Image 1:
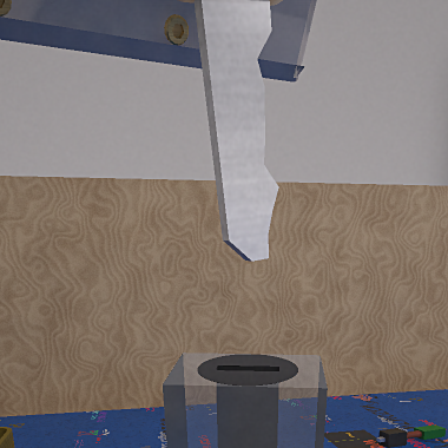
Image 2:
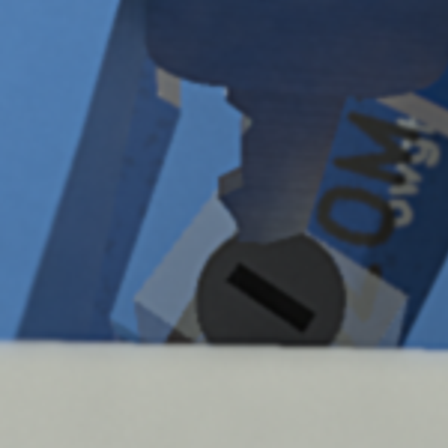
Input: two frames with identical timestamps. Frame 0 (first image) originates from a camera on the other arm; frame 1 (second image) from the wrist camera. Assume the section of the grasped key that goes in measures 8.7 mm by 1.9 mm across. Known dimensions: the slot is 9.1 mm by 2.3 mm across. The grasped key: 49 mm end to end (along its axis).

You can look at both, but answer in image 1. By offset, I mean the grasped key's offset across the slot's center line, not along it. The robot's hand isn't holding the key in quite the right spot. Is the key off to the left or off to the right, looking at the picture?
It's off to the right.
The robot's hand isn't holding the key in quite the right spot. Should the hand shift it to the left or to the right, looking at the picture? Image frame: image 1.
It should shift it to the left.
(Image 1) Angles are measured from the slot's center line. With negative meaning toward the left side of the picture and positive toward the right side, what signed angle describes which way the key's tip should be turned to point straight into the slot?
-6°
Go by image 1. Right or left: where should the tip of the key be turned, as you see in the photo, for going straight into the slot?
left
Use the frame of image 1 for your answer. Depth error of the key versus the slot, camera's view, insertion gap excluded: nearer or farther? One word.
farther
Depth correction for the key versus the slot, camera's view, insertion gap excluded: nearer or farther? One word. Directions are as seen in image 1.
nearer
